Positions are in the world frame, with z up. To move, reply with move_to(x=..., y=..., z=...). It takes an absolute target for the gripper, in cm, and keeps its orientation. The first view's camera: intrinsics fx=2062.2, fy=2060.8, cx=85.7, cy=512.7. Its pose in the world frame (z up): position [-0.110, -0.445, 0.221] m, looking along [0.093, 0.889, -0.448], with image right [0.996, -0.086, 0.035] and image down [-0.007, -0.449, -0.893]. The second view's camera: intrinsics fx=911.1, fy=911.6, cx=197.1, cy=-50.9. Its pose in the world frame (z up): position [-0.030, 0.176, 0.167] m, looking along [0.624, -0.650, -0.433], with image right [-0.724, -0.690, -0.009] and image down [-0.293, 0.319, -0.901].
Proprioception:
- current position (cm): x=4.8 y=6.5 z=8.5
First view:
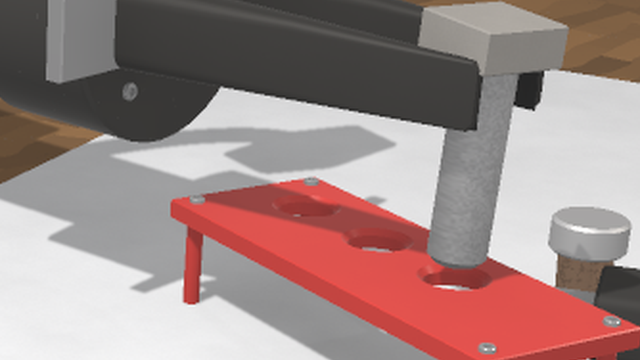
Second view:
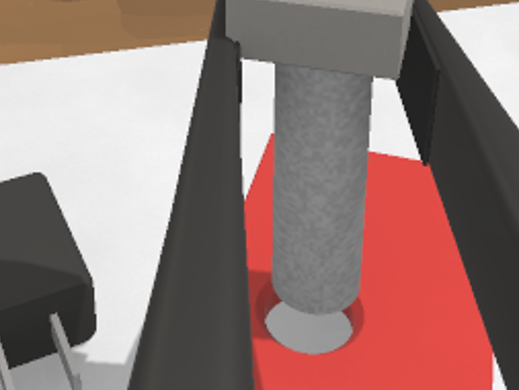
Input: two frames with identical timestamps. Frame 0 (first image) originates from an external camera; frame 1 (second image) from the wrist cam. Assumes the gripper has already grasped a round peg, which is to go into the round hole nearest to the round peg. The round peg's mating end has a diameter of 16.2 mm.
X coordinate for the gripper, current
4.8
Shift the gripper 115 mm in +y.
move_to(x=4.8, y=18.0, z=8.5)
